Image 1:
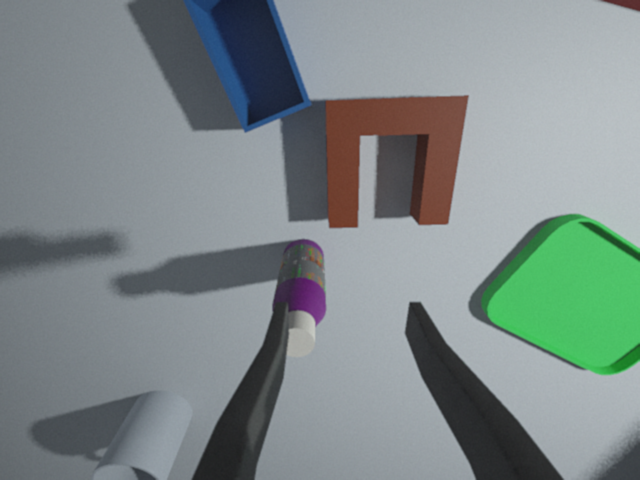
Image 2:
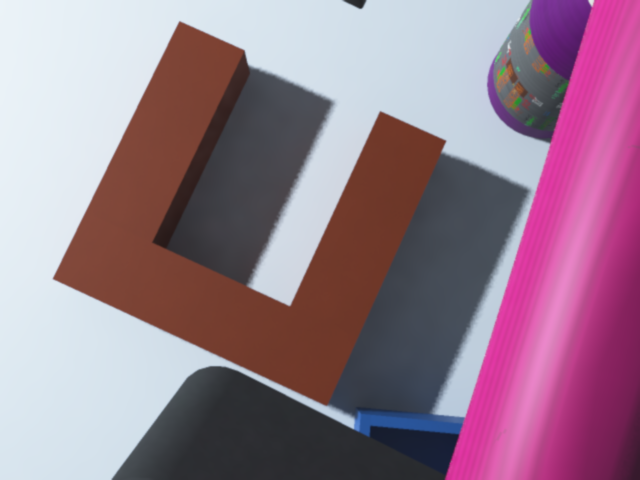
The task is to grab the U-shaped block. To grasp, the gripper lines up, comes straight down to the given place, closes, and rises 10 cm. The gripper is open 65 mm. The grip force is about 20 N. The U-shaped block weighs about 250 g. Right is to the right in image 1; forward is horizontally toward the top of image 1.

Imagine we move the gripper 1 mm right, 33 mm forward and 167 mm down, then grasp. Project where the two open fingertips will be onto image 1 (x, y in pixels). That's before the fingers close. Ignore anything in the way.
(302, 184) and (366, 183)

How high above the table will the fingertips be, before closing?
8 mm

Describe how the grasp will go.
It's held firmly, and lifts cleanly.

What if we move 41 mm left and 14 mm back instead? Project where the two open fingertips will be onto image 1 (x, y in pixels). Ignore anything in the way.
(217, 338) and (331, 337)

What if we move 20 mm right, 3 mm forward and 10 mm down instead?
(325, 303) and (437, 303)
